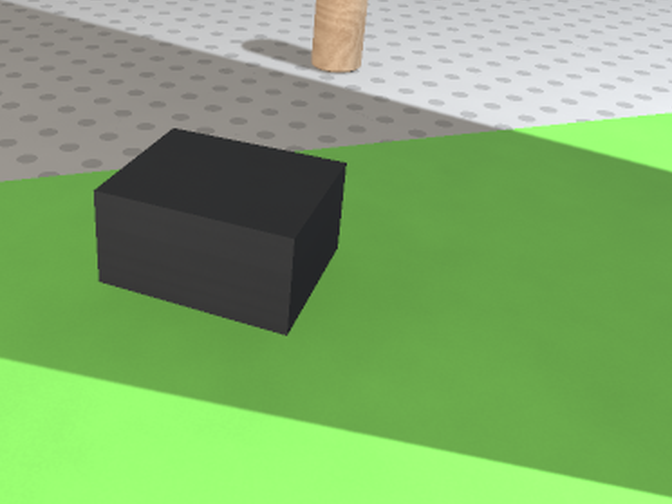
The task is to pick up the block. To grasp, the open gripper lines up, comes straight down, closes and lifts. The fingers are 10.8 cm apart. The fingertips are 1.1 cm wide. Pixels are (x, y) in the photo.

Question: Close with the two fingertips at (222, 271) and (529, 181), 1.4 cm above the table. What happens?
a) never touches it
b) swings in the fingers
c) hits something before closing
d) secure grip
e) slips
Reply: c
